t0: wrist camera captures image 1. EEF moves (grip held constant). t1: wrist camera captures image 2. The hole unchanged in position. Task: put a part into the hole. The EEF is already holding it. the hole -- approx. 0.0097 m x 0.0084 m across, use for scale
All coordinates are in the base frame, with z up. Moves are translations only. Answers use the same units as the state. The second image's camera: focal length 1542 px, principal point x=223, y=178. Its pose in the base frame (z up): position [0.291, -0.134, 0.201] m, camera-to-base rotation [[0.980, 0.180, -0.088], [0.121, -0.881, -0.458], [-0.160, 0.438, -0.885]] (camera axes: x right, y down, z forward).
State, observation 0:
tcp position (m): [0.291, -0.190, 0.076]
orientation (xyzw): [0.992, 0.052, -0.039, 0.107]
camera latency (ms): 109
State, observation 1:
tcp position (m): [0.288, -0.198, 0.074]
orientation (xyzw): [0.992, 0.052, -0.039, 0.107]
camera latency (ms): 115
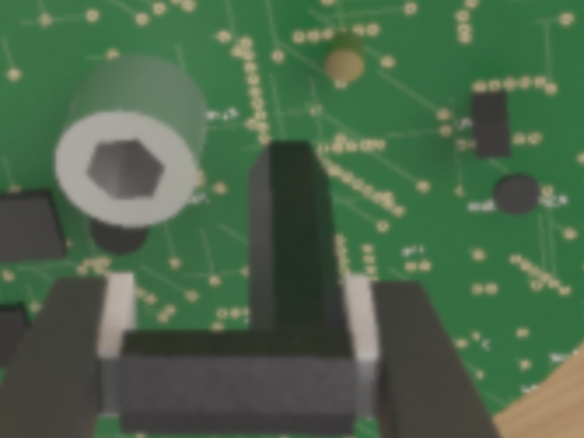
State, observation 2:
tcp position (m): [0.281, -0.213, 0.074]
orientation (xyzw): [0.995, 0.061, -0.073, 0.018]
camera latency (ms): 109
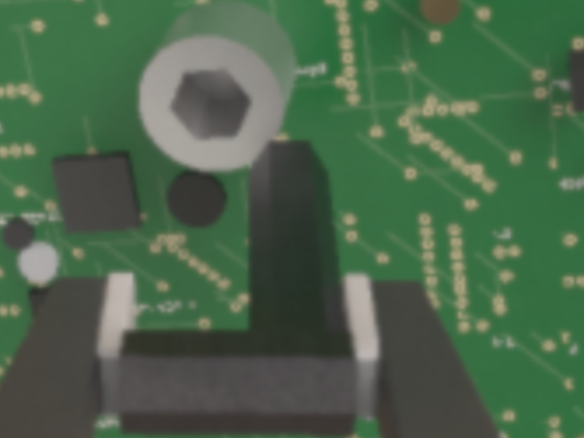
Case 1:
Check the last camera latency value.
109 ms
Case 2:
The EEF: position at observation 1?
[0.288, -0.198, 0.074]
